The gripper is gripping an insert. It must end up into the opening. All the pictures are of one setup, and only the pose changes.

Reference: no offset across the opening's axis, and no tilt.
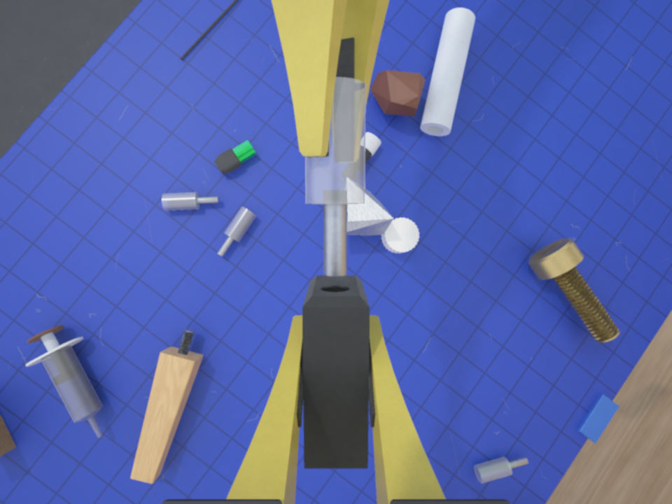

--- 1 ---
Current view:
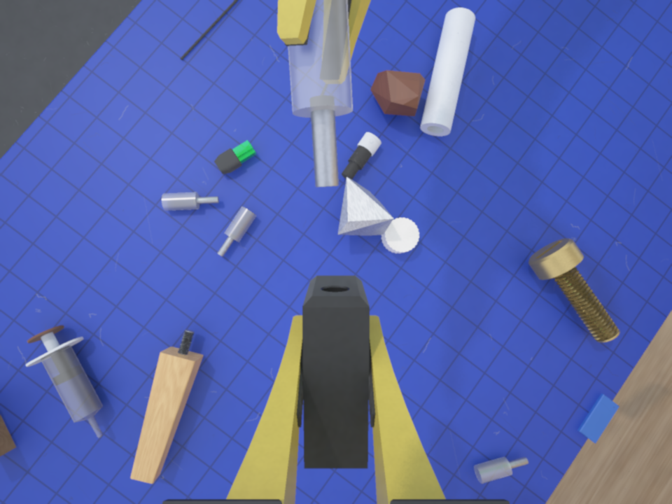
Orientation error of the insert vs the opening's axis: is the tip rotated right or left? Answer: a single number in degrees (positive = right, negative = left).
+3

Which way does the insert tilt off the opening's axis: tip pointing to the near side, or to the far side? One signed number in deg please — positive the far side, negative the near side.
0
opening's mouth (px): (335, 288)
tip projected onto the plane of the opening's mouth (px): (327, 287)

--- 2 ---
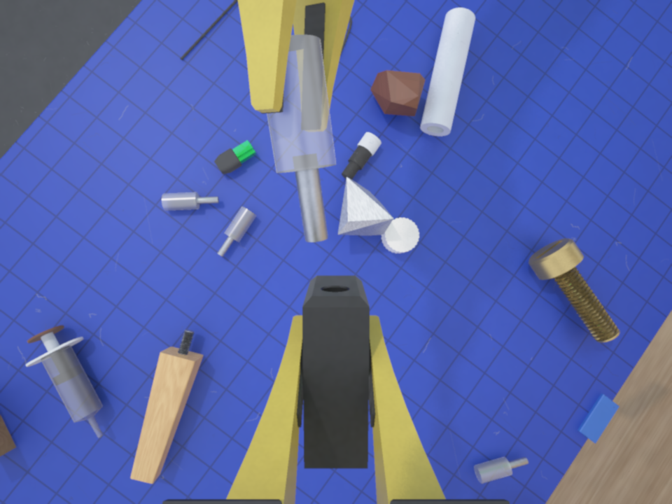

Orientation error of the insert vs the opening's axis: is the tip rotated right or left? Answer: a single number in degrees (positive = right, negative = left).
+8

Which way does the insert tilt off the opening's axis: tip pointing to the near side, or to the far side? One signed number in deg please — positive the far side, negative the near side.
+7
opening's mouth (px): (335, 288)
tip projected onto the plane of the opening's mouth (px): (317, 287)

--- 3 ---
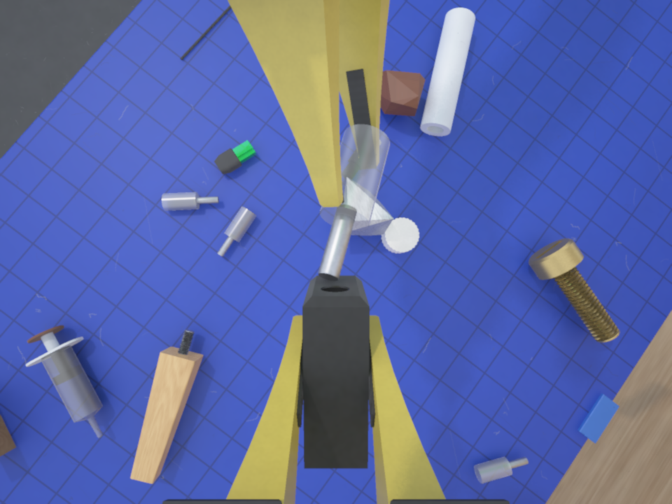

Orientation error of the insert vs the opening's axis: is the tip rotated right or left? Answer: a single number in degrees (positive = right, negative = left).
-15

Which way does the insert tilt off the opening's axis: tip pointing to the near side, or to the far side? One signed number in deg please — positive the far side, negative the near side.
-28
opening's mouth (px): (335, 288)
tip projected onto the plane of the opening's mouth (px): (328, 282)

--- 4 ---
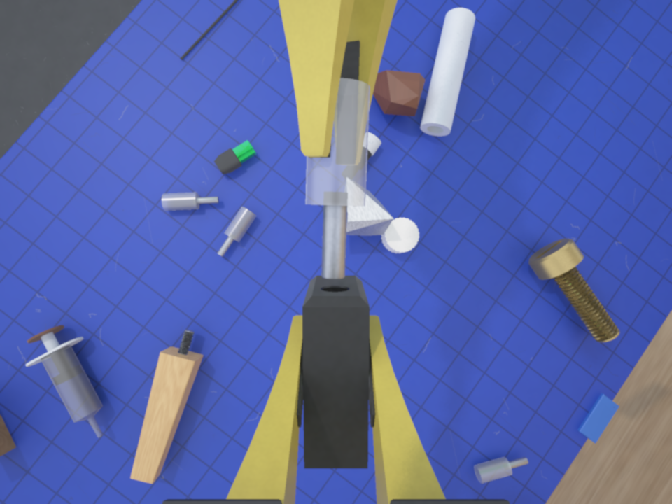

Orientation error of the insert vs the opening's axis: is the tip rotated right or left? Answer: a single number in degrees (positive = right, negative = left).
-2

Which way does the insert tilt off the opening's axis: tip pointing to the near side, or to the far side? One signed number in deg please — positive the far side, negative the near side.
-1
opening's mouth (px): (335, 288)
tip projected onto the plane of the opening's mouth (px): (333, 289)

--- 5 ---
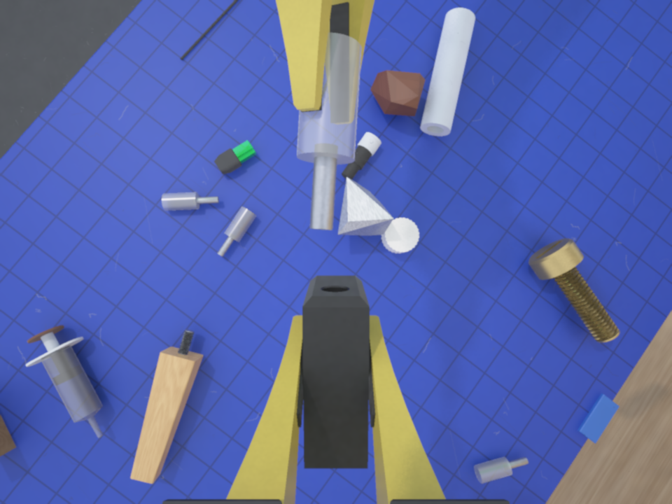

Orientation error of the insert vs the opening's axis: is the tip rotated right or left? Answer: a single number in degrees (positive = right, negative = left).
-4

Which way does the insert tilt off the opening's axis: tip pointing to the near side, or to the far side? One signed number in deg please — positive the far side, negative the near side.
-6
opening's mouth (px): (335, 288)
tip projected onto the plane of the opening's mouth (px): (321, 287)

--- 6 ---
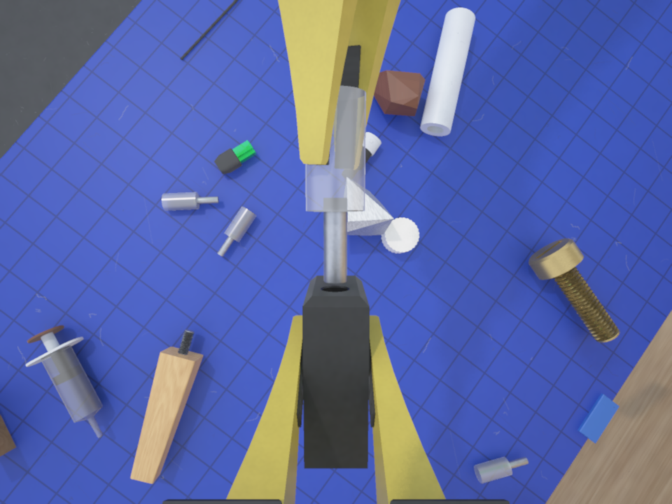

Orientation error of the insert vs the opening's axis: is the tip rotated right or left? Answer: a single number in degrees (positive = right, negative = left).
0

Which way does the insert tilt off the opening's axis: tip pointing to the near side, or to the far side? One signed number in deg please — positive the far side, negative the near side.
0
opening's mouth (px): (335, 288)
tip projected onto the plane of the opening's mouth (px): (335, 288)

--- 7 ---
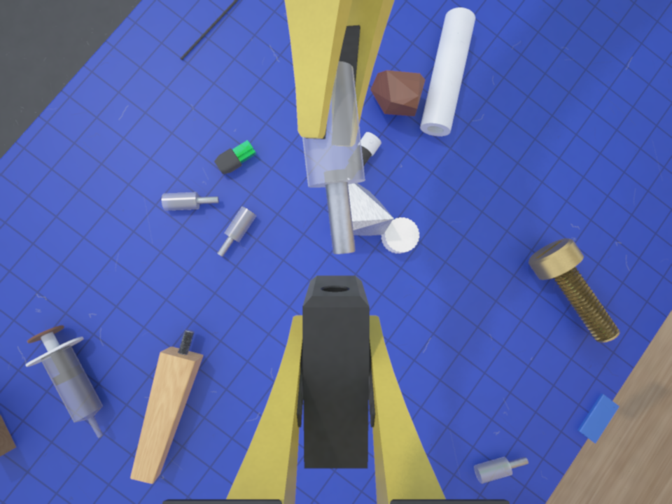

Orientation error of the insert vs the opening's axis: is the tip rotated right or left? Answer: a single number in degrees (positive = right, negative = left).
+7

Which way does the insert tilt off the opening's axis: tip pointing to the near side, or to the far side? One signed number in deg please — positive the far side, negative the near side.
-3
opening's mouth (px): (335, 288)
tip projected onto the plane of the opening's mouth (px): (344, 285)
